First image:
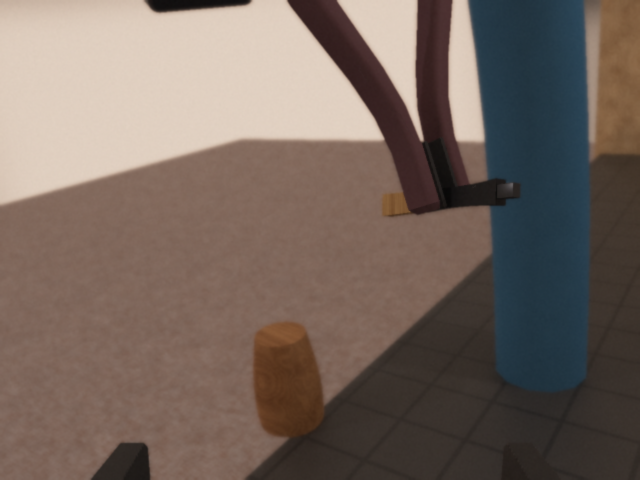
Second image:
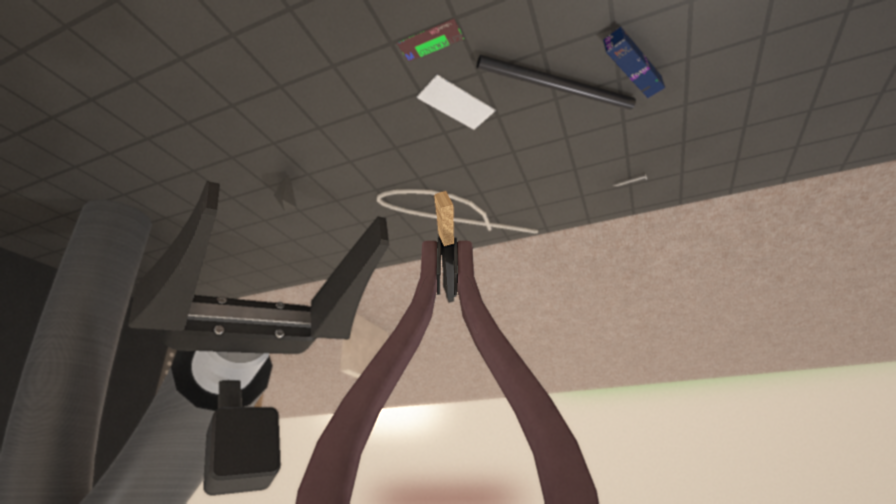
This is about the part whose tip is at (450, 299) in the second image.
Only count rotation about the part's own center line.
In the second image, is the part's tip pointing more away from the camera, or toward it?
away
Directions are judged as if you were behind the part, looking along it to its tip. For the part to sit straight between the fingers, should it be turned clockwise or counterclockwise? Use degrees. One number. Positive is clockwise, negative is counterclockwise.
18
